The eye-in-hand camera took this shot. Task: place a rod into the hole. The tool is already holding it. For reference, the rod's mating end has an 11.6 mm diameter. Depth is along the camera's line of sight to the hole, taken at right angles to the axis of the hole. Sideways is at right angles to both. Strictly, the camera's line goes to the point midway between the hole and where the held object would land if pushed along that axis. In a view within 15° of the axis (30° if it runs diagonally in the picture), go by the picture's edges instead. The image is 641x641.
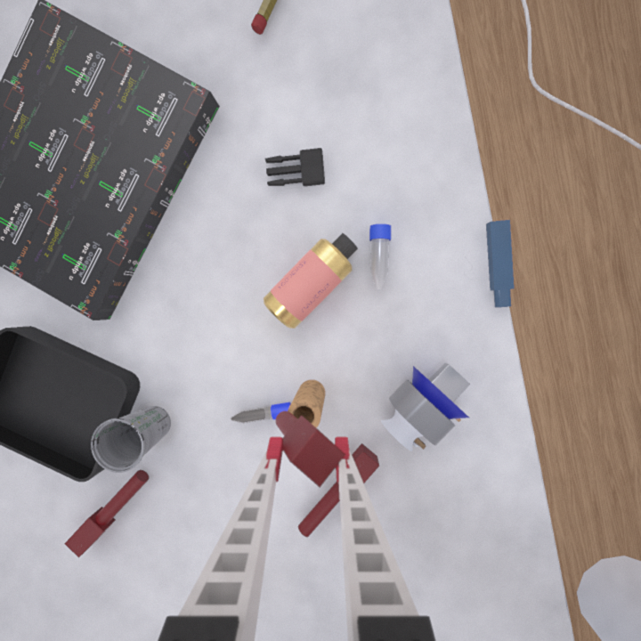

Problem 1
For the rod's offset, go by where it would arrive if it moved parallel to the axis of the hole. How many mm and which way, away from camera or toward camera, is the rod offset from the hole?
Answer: 5 mm away from the camera.
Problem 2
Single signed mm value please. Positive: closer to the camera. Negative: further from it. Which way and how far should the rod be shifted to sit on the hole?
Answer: 5
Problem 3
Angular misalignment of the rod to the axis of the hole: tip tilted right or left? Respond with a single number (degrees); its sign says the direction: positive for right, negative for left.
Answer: -14
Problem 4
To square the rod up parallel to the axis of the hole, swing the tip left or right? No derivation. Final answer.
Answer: right
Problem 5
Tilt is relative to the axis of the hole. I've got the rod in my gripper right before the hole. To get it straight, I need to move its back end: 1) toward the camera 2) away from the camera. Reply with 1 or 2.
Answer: 2
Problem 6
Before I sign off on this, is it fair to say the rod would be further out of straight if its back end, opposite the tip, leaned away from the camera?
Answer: No
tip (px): (284, 420)
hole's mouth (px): (303, 416)
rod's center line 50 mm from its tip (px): (301, 439)
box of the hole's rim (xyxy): [293, 406, 314, 426]
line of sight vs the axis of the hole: 19°
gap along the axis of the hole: 0.005 m
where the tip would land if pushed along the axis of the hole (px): (286, 417)
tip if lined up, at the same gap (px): (302, 419)
